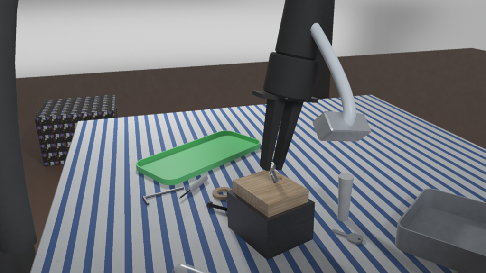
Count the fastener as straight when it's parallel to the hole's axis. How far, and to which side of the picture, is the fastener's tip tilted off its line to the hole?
18° to the right
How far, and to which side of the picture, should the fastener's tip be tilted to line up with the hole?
18° to the left
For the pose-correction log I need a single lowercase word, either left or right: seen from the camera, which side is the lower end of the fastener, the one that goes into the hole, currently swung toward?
right
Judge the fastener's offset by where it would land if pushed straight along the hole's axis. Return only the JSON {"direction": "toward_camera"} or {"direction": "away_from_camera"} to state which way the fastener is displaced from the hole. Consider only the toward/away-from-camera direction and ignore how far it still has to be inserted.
{"direction": "toward_camera"}
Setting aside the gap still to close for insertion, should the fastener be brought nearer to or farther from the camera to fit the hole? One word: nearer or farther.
farther
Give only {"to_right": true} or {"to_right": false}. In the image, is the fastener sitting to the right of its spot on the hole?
{"to_right": false}
